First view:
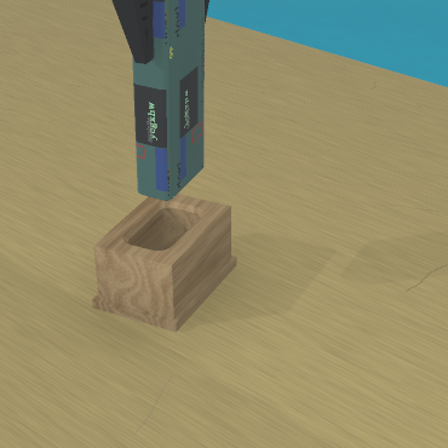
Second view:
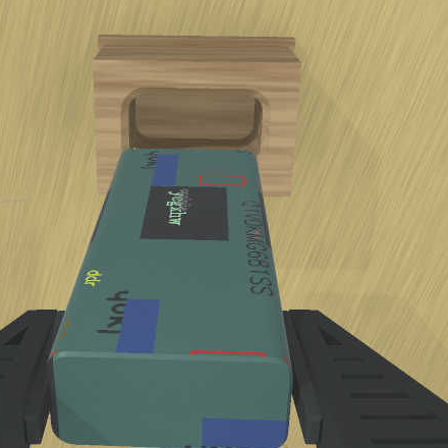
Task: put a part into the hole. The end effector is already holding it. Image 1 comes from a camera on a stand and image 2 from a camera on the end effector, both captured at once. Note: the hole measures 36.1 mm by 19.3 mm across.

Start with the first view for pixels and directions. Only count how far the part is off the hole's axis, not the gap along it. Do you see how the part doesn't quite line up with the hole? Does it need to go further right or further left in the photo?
It needs to go further left.
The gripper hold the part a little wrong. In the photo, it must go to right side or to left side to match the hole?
Left side
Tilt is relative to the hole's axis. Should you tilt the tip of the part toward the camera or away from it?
toward
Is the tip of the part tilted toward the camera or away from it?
away
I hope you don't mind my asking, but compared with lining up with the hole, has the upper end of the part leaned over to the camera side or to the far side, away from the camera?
Camera side
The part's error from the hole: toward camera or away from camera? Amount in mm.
Toward camera, 4 mm.
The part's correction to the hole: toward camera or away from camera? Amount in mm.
Away from camera, 4 mm.
